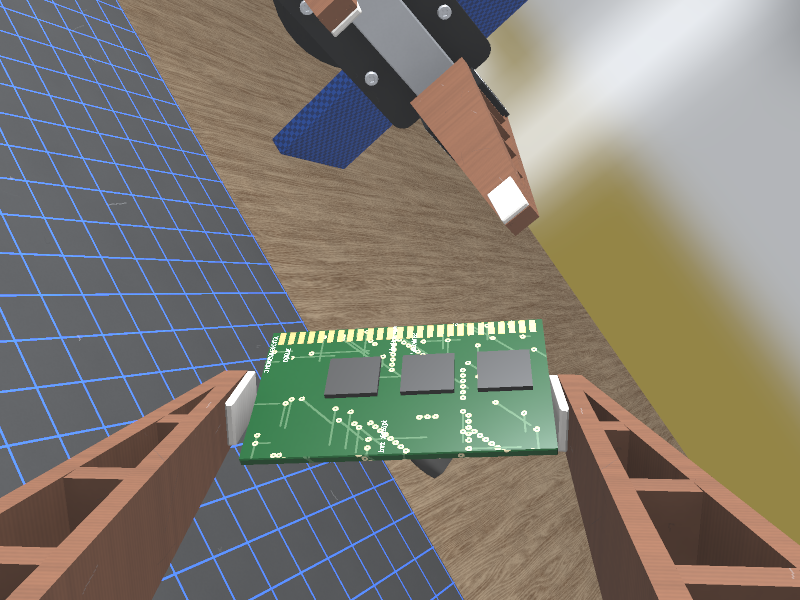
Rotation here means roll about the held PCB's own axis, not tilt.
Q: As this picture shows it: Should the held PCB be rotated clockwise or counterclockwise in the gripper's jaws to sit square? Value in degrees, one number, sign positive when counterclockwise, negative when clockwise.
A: -5
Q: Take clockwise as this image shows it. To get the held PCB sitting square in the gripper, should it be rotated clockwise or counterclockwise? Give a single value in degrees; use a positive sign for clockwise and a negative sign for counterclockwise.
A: 5
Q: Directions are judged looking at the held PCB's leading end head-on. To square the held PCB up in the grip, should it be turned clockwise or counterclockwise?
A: counterclockwise
